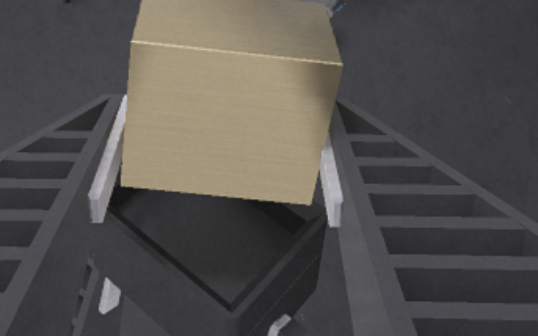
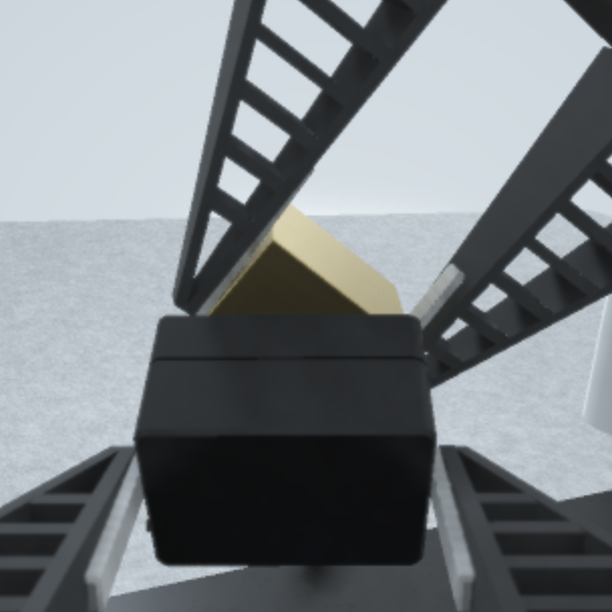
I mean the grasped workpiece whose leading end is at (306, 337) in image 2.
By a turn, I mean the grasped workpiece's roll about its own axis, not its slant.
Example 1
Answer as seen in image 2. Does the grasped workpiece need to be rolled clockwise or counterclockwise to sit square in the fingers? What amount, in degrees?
counterclockwise, 2°
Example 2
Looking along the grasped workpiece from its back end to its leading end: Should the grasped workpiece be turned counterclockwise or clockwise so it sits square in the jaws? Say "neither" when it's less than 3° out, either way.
neither
